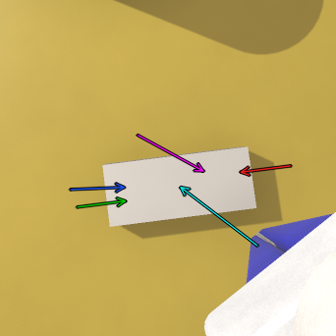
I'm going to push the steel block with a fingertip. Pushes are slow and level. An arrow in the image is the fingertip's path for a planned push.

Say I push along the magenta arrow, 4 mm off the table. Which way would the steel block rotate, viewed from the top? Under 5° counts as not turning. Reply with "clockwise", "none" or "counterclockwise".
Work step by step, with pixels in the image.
The push goes from (137, 135) to (203, 170).
In the image, it goes mostly right.
The center of mass is at (177, 185).
The push's line passes above the center of mass.
Pushing right, above the center of mass, turns it clockwise.
Answer: clockwise
